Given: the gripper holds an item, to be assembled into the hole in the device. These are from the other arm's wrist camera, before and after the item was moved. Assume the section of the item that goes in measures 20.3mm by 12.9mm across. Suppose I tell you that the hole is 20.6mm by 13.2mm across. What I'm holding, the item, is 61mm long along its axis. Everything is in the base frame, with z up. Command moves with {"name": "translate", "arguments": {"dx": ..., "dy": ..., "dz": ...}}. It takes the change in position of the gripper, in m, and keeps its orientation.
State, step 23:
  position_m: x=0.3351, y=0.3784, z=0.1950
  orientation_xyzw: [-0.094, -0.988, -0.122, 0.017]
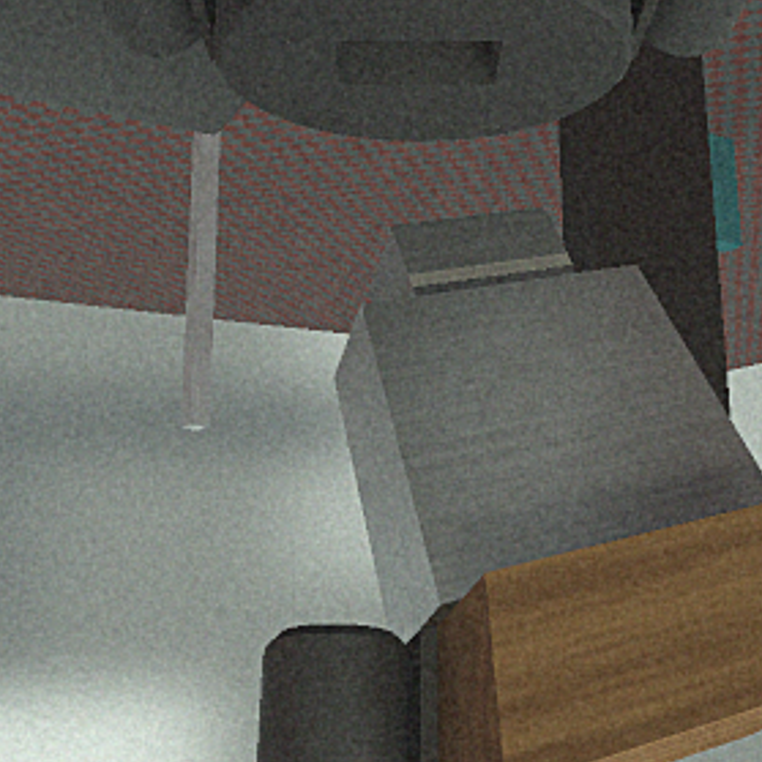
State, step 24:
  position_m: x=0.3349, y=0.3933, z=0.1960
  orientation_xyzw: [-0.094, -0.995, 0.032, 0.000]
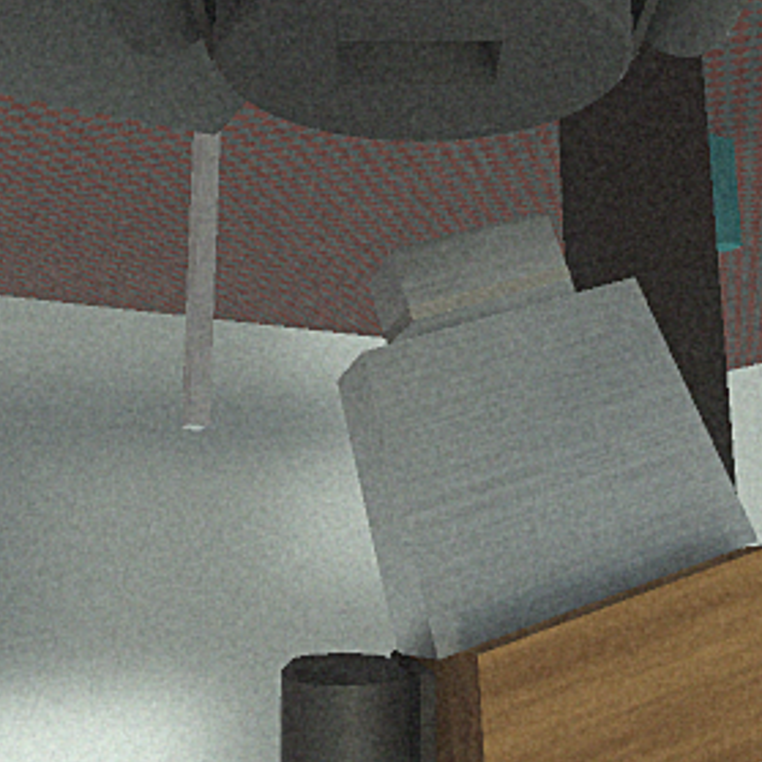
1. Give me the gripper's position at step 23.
x=0.3351, y=0.3784, z=0.1950

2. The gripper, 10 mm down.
{"name": "translate", "arguments": {"dx": 0.0000, "dy": 0.0000, "dz": -0.0100}}
